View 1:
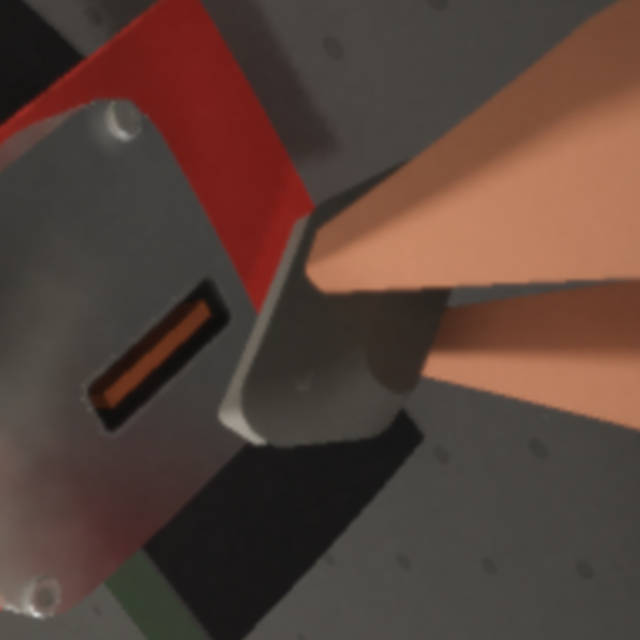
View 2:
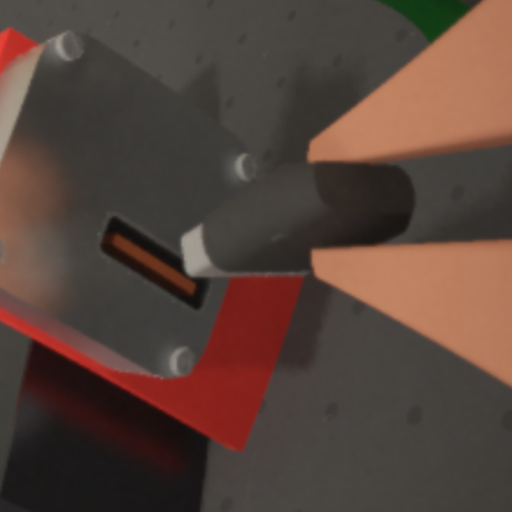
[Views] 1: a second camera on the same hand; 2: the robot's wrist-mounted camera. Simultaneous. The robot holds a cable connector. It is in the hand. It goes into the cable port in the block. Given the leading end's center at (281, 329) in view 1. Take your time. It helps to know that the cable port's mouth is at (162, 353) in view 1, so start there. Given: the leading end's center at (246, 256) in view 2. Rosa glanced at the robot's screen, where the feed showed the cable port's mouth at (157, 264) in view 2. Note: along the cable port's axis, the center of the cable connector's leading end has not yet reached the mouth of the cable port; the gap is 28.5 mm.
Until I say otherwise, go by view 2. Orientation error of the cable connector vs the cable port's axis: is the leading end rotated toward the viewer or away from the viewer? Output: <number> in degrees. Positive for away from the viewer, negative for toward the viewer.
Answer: 4

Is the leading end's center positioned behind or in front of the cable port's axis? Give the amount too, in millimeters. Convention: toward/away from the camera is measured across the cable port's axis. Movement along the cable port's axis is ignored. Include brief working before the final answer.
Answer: View 2: leading end at (246, 256), cable port at (157, 264)
View 1: leading end at (281, 329), cable port at (162, 353)
Let g be the gap along the axis, d the offset away from view 2's camera, and s the offset downward in view 2
s ≈ -1.1 mm
In view 2 it looks 18.1 mm out along the axis: 0.59 g + 0.81 d = 18.1
In view 1 it looks -2.1 mm across the axis (down is positive): -0.85 d + 0.52 s = -2.1
Solving: g = 28.2 mm, d = 1.8 mm
Final answer: 1.8 mm behind

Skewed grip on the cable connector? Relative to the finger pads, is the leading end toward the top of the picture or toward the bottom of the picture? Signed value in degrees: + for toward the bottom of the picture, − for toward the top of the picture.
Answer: 15

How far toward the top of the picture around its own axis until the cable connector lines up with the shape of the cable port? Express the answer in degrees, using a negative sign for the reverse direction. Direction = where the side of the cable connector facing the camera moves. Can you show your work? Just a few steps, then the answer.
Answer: Across its leading end, its midline runs from (242, 235) to (249, 276)
Matched to the cable port, that would run from (249, 237) to (242, 274)
So it's rolled about 25° toward the bottom of the picture
Final answer: 25

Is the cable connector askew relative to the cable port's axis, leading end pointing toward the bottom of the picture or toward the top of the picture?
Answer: Down
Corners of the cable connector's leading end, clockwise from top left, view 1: (297, 214), (341, 245), (260, 448), (214, 418)
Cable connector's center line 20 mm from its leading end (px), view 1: (350, 308)
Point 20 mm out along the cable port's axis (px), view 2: (213, 262)
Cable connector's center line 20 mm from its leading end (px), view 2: (307, 221)
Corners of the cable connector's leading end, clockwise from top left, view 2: (179, 235), (299, 236), (307, 276), (186, 277)
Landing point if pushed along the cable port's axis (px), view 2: (163, 259)
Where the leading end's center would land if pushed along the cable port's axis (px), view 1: (161, 339)
